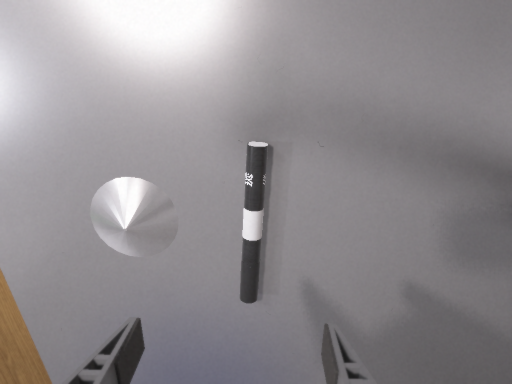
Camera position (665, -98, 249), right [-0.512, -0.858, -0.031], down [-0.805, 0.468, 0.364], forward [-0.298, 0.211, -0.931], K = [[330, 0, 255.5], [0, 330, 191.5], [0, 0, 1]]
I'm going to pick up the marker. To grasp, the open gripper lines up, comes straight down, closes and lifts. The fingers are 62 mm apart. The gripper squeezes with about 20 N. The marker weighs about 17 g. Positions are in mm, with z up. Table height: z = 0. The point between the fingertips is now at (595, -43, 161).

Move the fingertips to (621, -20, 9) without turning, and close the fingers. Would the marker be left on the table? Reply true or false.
true

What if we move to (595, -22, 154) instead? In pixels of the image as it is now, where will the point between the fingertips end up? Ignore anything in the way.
(186, 342)

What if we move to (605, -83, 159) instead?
(322, 261)
